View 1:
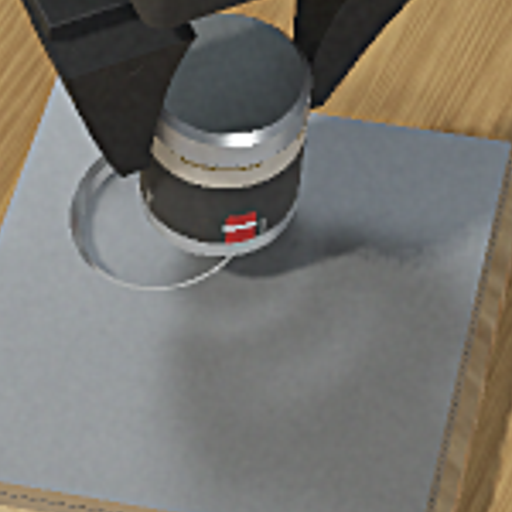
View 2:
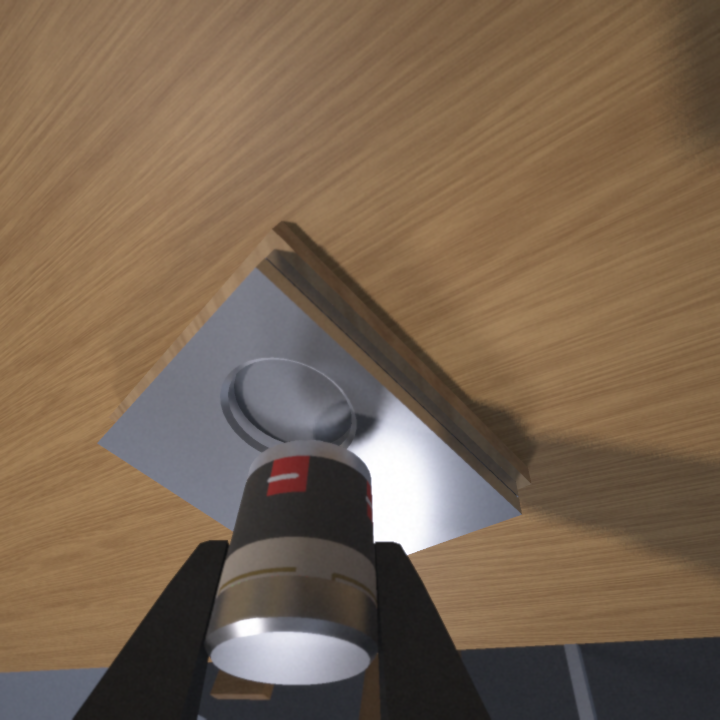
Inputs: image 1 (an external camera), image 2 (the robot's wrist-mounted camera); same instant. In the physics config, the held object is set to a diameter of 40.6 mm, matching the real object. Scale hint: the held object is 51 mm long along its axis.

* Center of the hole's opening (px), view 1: [163, 208]
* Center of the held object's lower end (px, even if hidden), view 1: [218, 194]
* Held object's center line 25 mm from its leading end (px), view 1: [223, 137]
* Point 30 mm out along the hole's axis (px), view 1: [145, 146]
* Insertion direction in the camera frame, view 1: [0.03, 0.60, 0.80]
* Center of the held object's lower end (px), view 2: [311, 476]
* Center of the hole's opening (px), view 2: [287, 415]
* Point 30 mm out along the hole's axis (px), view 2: [254, 486]
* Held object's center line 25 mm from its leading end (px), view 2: [303, 550]
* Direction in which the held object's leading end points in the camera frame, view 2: [-0.01, -0.61, 0.79]
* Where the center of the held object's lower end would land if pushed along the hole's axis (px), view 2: [321, 446]
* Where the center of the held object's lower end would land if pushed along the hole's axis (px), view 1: [225, 221]
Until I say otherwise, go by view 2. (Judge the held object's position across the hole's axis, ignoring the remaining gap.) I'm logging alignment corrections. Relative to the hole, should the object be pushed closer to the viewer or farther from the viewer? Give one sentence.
It should be pushed closer to the viewer.
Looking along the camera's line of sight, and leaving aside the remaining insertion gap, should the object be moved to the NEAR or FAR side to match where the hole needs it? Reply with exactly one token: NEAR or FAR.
NEAR
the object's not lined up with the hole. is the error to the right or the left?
to the right
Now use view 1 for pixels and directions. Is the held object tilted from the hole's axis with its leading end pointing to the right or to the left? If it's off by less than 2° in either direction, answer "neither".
Left
